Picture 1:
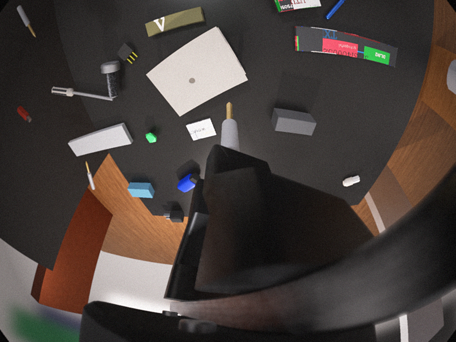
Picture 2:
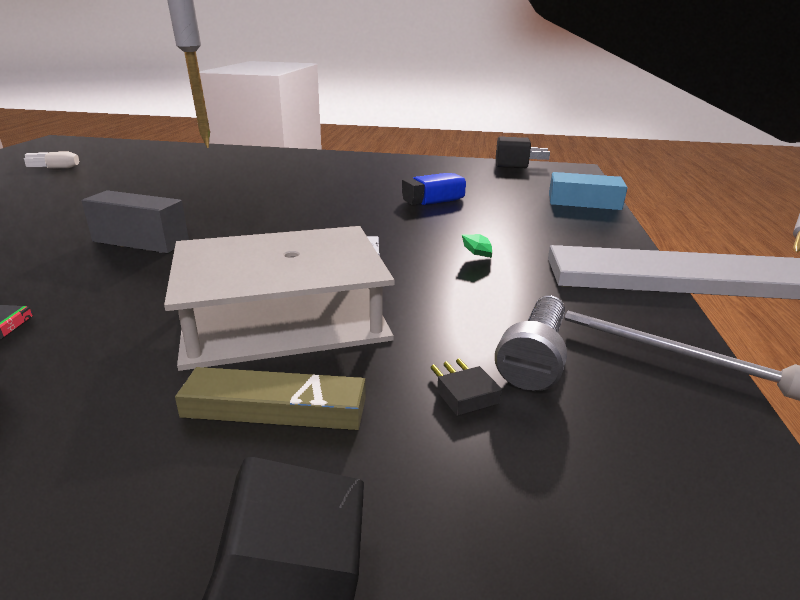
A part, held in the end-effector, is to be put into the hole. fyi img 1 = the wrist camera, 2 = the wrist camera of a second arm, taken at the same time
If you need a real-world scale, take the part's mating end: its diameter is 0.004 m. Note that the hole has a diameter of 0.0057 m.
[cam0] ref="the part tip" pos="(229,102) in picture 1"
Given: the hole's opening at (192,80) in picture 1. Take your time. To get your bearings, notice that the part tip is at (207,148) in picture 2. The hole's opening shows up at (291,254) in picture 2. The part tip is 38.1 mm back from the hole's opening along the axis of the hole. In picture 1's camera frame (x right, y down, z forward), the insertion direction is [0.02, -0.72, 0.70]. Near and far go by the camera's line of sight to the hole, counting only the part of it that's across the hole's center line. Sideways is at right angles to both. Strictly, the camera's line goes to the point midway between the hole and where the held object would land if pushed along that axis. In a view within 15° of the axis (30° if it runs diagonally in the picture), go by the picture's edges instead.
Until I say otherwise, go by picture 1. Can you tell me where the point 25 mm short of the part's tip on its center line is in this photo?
(229,116)
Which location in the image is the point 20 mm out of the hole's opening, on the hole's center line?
(187,87)
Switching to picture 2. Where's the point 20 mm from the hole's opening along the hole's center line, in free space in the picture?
(287,206)
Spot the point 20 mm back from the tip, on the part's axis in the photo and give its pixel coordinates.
(197,94)
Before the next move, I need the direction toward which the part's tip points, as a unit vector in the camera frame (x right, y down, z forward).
[0.01, 0.86, 0.50]
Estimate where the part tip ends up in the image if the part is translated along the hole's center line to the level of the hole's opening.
(221,238)
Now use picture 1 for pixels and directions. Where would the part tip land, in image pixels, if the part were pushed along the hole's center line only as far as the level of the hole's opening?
(229,86)
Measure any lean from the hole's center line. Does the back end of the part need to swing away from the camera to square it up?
Yes
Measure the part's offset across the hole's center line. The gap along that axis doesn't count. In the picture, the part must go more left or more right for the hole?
More left
